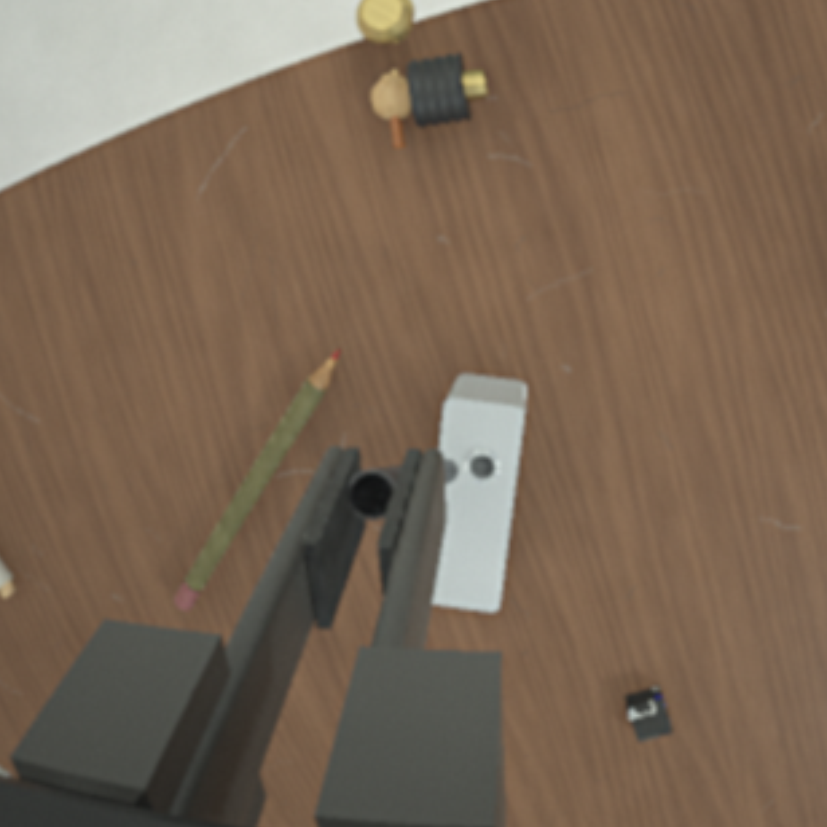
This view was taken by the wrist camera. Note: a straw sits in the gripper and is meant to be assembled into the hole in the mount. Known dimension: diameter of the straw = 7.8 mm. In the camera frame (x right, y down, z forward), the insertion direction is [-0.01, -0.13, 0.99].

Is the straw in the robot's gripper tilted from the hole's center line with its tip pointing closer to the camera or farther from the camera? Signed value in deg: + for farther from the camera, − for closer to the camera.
17
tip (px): (446, 470)
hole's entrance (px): (482, 467)
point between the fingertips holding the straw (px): (386, 487)
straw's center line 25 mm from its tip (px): (439, 473)
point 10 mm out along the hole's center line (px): (479, 477)
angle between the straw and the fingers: 26 degrees
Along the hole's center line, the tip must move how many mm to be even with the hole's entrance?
Hard to tell at this size: about 0 to 20 mm. A closer look would help.
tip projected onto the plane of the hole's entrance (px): (448, 465)
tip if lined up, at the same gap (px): (480, 472)
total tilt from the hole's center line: 17 degrees
